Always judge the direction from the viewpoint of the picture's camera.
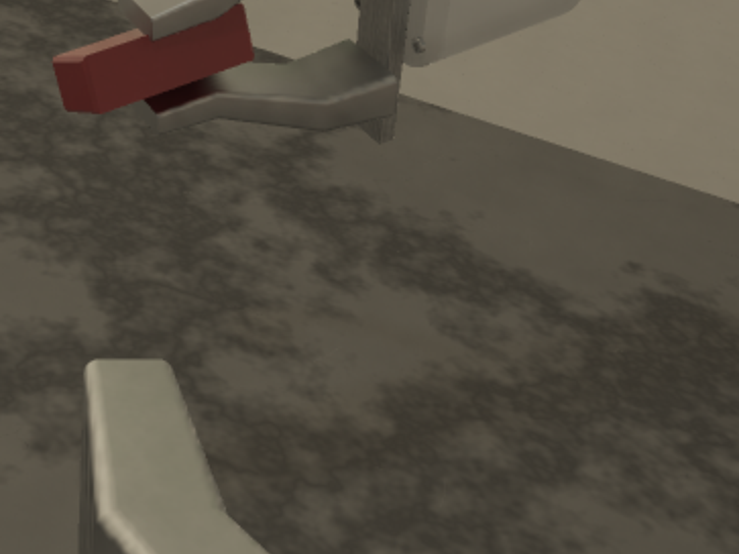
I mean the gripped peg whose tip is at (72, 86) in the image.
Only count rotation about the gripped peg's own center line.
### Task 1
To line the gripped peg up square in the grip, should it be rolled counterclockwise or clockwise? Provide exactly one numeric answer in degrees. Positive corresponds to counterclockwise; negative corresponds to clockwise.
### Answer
-27

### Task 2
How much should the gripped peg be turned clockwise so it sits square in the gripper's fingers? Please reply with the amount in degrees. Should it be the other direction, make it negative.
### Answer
27

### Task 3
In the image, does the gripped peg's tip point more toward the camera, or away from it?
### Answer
Toward
